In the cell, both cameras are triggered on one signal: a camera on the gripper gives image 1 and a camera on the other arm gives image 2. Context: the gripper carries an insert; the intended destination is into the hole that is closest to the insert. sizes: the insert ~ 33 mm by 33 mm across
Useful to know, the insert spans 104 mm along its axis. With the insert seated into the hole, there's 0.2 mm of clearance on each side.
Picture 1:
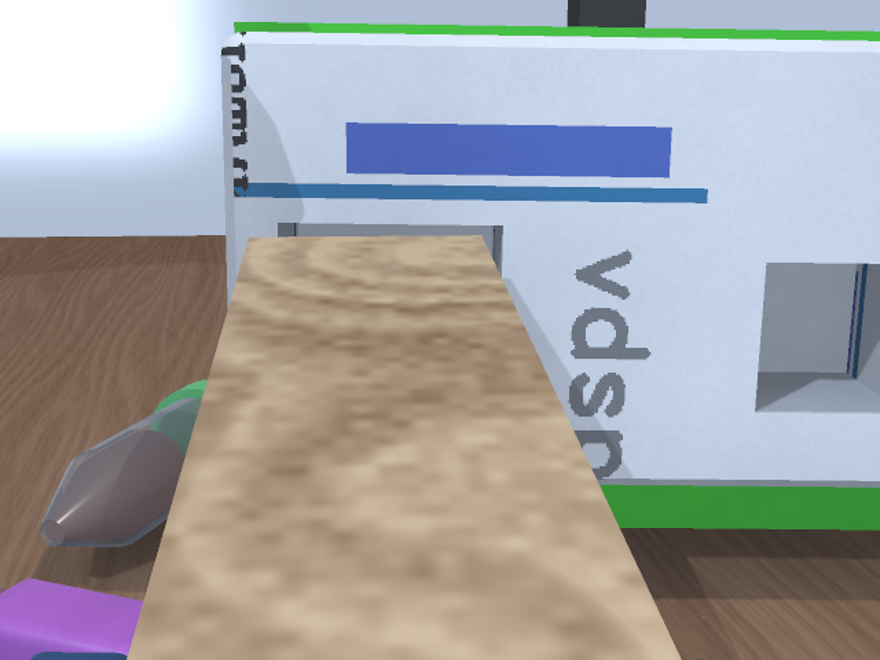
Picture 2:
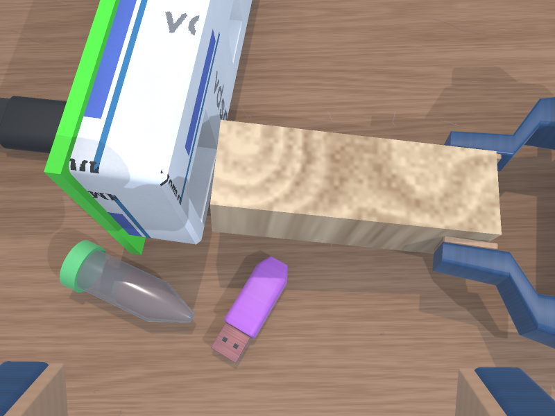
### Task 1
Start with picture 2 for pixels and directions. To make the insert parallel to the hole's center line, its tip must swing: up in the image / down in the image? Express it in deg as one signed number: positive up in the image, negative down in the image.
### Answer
1
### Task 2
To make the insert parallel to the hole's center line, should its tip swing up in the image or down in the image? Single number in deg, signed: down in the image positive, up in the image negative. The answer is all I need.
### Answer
-1
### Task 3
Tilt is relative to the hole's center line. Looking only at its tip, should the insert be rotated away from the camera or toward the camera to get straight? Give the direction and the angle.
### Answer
Away from the camera, 8°
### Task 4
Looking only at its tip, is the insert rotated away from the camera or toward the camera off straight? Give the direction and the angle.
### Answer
Toward the camera, 8°
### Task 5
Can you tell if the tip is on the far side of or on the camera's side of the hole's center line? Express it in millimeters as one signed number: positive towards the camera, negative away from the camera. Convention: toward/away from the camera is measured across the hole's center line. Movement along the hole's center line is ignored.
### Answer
1
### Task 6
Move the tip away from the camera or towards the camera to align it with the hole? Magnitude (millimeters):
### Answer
Away, 1 mm
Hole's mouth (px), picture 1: [390, 334]
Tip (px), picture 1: [367, 345]
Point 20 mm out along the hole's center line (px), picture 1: [385, 366]
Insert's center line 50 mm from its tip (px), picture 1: [378, 509]
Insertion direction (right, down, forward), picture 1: [-0.01, -0.22, 0.98]
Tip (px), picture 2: [216, 178]
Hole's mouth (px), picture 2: [203, 168]
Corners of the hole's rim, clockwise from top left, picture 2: [205, 108], [217, 149], [201, 222], [186, 192]
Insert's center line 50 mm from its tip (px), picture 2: [344, 192]
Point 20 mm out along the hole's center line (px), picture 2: [254, 175]
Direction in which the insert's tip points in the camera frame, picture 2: [-0.99, -0.10, -0.06]
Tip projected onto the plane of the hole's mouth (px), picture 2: [202, 176]
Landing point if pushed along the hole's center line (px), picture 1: [369, 337]
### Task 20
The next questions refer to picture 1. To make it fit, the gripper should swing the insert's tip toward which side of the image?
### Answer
Right
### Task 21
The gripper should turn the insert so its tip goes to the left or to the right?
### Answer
So the tip goes to the right.
